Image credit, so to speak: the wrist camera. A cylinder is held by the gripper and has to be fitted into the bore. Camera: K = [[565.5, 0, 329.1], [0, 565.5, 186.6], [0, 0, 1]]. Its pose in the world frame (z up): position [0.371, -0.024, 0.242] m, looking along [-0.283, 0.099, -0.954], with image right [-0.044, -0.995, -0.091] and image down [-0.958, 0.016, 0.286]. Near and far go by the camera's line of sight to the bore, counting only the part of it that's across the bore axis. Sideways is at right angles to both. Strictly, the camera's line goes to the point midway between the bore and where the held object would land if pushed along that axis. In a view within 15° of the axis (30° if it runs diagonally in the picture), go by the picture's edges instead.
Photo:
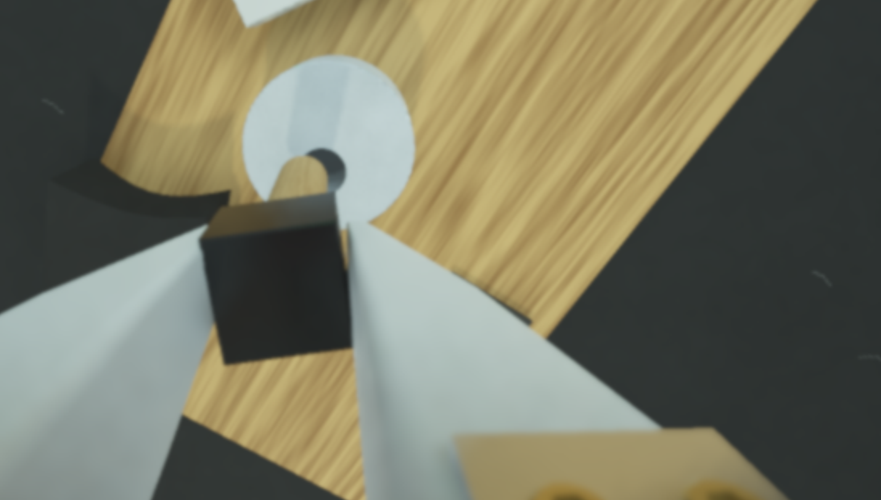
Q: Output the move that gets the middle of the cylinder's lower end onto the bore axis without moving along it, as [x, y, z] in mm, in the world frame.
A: [-0.2, -6.0, 0.0]
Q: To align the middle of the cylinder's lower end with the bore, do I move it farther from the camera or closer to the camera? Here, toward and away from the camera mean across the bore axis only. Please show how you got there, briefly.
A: Tip at [302, 179], bore at [322, 171]
Gap along the axis ≈ 11.4 mm
Pushed straight in, it lands at [306, 171]
Its miss has a component of 6.2 px farther from the camera
Scale that way ≈ 2.5 px/mm
Offset = 6.2 / 2.5 = 2.5 mm
Answer: Closer
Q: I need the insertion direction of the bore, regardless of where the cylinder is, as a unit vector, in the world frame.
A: [0.00, 0.00, -1.00]
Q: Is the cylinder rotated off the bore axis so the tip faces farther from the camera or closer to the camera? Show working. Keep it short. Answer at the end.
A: If it were straight, the cylinder would be seen about 18° from end-on
It's seen about 12° from end-on
Its rear end leans 18 - 12 = 6° closer to the camera, so its tip points farther from the camera
Answer: Farther
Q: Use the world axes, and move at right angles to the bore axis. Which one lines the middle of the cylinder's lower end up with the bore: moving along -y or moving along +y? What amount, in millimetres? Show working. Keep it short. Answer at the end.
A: Move right ≈ 5.4 mm, along [-0.44, -0.90, 0.00]
Move farther from the camera ≈ -2.5 mm, along [-0.90, 0.44, 0.00]
y: 5.4 × -0.9 + -2.5 × 0.44 = -6.0 mm
Answer: -y, 6.0 mm
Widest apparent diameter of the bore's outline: 49 px
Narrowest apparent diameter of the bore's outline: 47 px
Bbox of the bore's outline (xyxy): [297, 148, 346, 195]
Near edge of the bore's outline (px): [332, 150]
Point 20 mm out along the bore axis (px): [316, 186]
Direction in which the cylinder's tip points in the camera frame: [0.00, -0.21, 0.98]
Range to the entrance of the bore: 21.7 cm
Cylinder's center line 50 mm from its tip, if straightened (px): [278, 228]
